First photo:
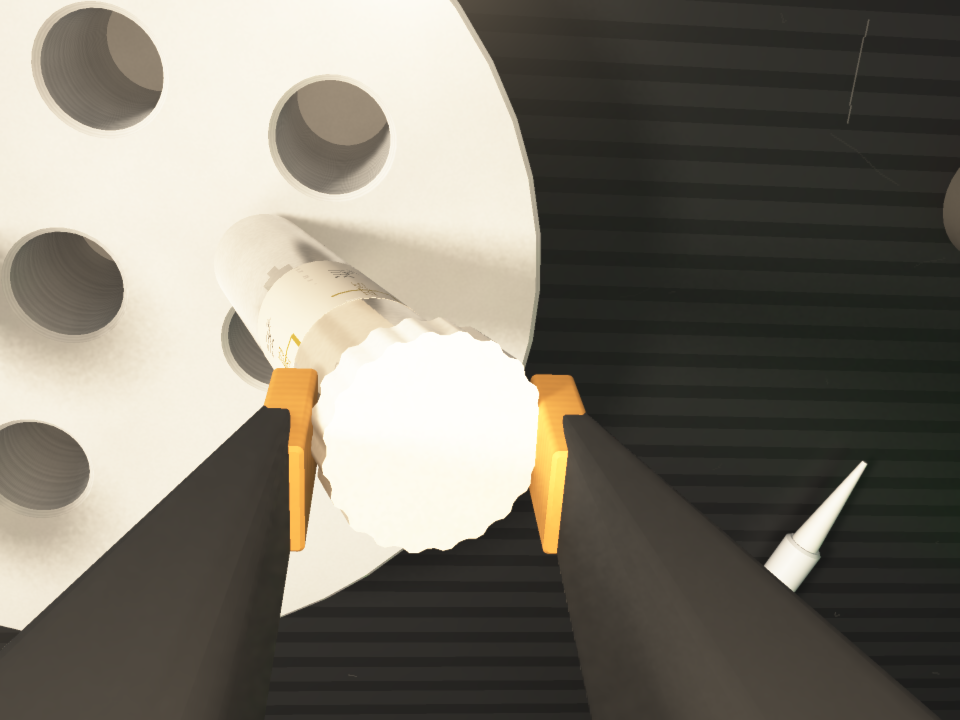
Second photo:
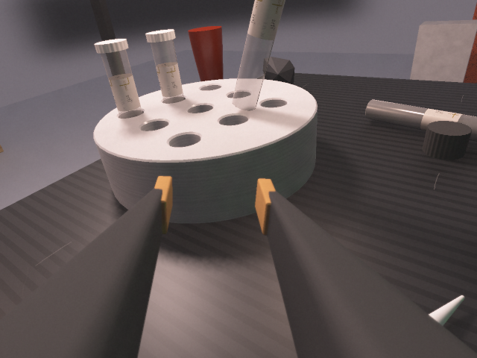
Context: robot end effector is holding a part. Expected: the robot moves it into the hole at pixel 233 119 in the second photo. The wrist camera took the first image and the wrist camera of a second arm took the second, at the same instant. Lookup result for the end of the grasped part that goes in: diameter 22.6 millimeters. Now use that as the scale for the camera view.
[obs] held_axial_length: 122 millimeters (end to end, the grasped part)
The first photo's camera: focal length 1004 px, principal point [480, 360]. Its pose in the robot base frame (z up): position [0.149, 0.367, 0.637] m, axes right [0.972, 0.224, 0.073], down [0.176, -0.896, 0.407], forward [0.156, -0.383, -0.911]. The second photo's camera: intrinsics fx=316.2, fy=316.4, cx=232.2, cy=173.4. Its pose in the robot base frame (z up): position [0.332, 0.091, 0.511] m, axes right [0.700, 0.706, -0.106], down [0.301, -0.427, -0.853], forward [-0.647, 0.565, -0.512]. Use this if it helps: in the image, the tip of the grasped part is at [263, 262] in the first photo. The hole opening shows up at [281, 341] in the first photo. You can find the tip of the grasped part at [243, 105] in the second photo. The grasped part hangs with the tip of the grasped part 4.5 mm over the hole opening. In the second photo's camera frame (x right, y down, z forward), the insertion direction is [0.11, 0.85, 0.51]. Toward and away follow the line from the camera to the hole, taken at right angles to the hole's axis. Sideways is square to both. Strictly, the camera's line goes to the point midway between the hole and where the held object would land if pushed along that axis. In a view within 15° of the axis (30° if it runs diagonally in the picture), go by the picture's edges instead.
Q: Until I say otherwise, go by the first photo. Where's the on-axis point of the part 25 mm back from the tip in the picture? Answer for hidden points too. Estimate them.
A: [284, 284]
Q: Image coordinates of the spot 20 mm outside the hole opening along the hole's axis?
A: [271, 376]
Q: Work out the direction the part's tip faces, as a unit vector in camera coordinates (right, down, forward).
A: [-0.36, -0.27, 0.89]
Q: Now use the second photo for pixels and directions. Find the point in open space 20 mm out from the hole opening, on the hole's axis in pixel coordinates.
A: [230, 96]
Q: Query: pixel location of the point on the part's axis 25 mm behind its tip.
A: [250, 79]
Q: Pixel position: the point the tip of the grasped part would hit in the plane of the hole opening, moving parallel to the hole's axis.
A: [244, 110]
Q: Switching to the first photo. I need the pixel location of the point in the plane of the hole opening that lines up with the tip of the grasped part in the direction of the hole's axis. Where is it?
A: [266, 256]
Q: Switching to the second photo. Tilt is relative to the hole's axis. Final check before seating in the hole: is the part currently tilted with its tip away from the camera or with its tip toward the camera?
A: It is tilted with its tip 4° away from the camera.
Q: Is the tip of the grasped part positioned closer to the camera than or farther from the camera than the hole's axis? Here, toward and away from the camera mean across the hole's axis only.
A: farther
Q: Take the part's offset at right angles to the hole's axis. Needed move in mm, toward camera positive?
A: 18.9 mm
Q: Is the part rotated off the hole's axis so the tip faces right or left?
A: left
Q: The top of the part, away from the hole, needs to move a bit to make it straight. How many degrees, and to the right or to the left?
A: 18° to the left
